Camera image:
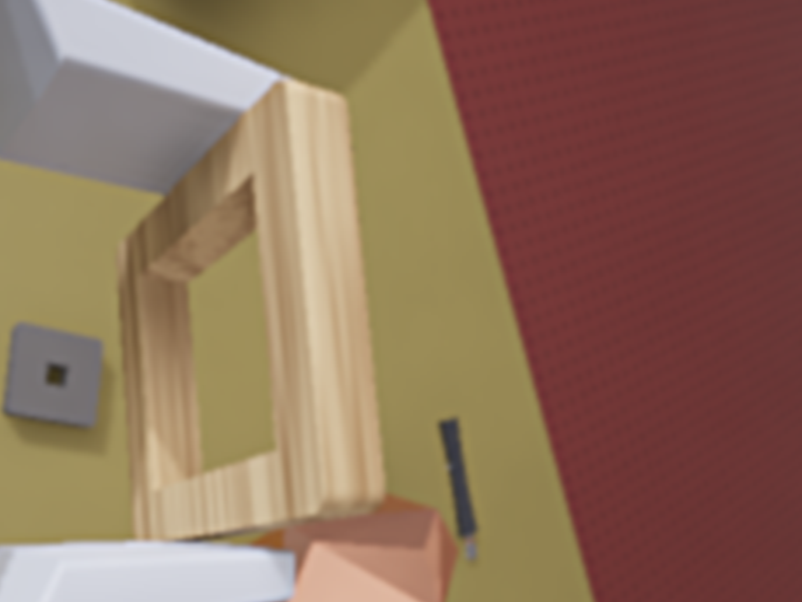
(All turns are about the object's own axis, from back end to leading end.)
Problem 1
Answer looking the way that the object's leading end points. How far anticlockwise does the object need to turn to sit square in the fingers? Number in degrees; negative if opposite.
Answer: -7
